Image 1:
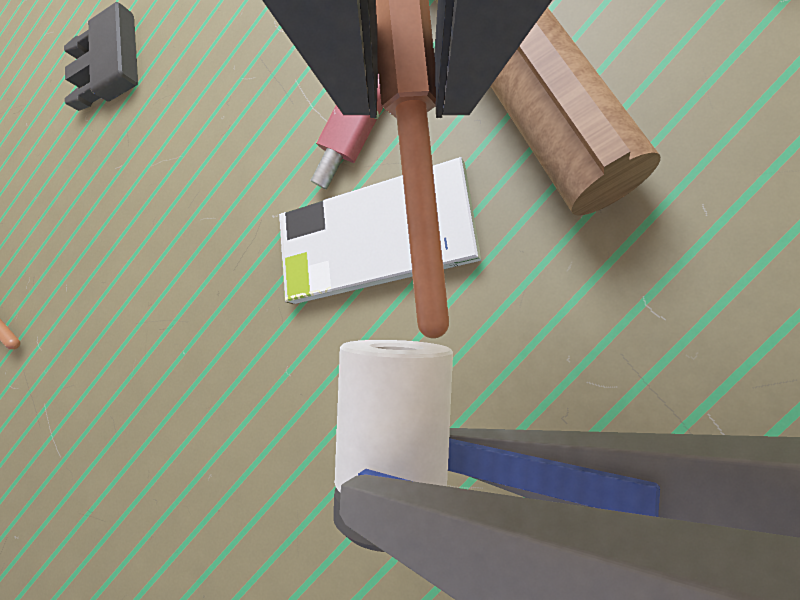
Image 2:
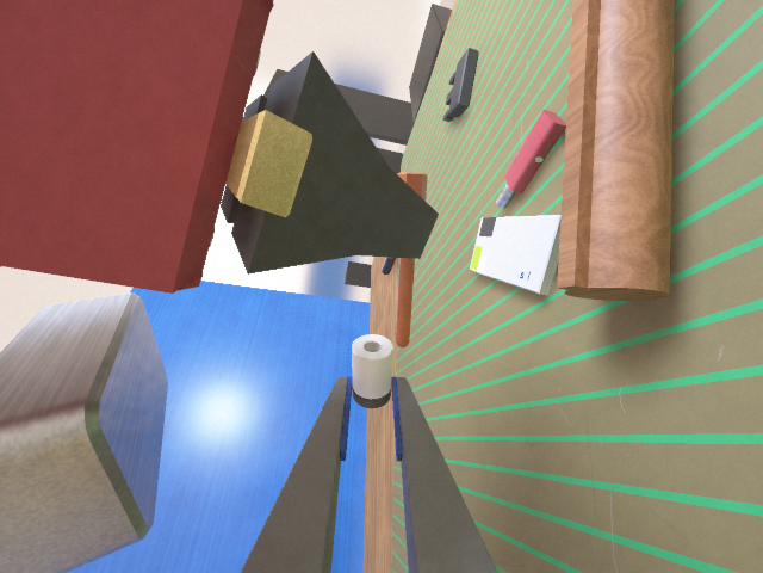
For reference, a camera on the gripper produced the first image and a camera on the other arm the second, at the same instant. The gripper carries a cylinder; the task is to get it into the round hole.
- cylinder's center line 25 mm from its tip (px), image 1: (419, 189)
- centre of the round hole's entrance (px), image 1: (396, 346)
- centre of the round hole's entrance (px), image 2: (372, 345)
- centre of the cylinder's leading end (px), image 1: (434, 338)
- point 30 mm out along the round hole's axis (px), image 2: (373, 274)
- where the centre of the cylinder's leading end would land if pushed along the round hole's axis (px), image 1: (434, 340)

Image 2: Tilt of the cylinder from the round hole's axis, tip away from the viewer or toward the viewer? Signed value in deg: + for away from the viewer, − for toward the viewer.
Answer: -9.6

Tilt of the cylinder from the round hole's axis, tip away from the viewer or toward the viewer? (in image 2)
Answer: toward
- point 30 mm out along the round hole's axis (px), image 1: (405, 136)
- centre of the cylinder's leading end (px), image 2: (402, 346)
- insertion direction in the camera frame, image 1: [-0.04, 1.00, 0.03]
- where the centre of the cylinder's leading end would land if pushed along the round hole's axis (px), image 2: (402, 347)
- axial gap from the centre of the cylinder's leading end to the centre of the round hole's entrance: 0.4 mm
